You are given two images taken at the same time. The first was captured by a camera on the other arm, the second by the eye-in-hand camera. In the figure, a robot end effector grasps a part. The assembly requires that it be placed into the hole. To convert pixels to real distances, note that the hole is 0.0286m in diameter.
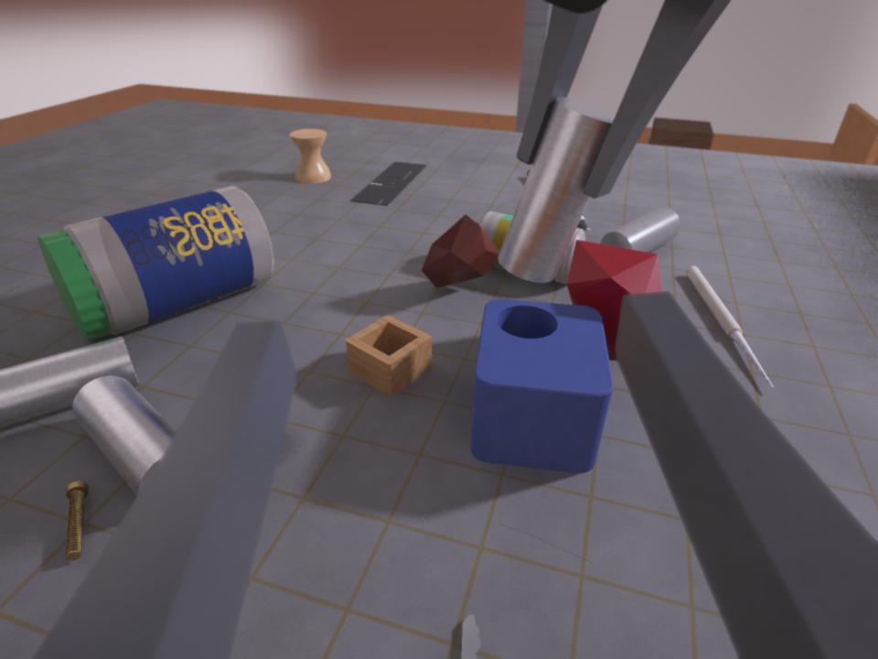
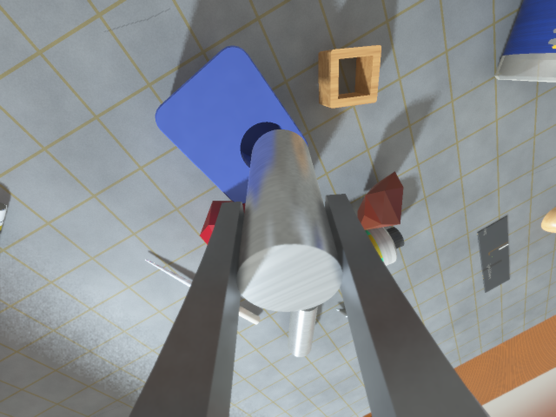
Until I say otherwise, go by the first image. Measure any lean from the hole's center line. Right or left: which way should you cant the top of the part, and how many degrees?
Left, 14 degrees

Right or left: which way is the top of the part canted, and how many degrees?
Right, 14 degrees

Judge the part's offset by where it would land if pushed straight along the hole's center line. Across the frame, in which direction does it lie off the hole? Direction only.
left

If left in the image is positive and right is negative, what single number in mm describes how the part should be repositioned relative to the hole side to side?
-3.1 mm

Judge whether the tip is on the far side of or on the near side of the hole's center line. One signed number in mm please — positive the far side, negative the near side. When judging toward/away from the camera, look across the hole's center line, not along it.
-2.5

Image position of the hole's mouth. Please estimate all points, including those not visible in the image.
(527, 321)

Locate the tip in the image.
(526, 266)

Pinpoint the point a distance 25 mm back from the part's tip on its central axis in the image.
(547, 214)

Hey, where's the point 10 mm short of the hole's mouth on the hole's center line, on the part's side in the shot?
(529, 303)

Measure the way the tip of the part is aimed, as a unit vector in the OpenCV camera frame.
[-0.26, 0.79, 0.56]

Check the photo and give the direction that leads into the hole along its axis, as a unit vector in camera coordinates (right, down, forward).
[-0.01, 0.83, 0.56]

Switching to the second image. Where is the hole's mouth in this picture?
(266, 148)

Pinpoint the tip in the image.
(280, 157)

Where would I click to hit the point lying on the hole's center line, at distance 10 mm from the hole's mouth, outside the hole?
(269, 153)

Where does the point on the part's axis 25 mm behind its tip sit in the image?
(282, 187)

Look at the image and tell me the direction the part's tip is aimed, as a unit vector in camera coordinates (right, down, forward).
[-0.03, -0.60, 0.80]

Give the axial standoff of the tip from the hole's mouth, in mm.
30.0

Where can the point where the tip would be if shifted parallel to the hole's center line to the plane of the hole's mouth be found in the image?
(267, 141)

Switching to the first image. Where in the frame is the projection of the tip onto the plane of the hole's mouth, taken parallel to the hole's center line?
(520, 323)

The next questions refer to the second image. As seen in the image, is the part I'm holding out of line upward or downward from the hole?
upward

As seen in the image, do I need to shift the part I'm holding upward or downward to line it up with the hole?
downward
